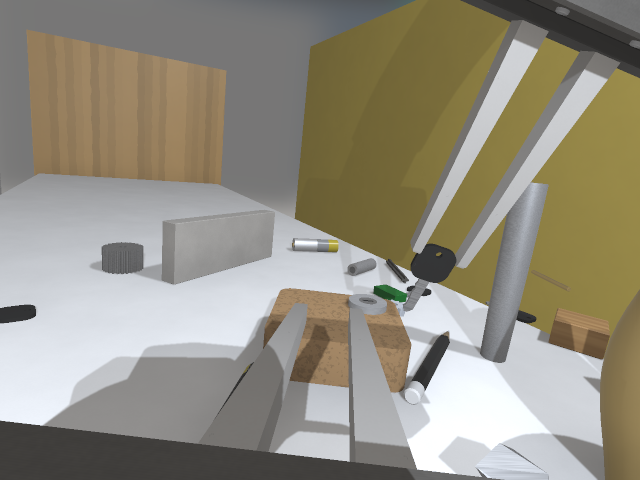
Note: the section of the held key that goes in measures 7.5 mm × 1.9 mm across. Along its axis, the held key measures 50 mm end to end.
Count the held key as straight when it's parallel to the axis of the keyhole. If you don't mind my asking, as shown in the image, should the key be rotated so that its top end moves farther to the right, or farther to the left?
Its top end should move 17° farther to the left.

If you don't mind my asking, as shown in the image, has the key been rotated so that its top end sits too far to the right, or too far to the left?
Its top end sits 17° too far to the right.

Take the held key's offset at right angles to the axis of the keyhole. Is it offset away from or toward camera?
Toward

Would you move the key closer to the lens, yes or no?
No

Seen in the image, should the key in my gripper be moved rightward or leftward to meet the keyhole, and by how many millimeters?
Leftward, 26 mm

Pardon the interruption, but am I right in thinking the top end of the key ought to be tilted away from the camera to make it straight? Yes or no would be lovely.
Yes

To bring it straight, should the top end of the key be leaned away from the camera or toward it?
Lean it 14 degrees away from the camera.
